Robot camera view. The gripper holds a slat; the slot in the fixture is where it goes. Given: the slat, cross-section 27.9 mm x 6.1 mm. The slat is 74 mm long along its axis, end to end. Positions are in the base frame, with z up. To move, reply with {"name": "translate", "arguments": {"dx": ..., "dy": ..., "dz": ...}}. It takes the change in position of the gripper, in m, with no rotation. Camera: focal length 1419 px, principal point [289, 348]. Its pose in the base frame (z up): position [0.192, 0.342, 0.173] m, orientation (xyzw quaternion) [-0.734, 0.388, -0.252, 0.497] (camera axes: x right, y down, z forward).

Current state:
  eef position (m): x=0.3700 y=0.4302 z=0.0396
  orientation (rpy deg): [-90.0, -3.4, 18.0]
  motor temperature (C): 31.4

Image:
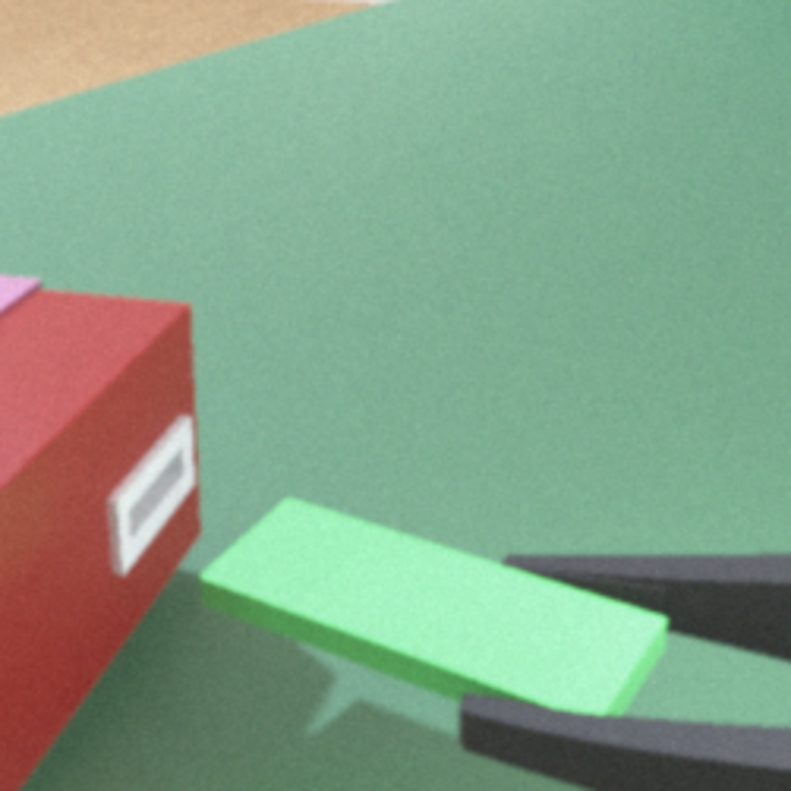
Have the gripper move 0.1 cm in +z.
{"name": "translate", "arguments": {"dx": 0.0000, "dy": 0.0000, "dz": 0.0010}}
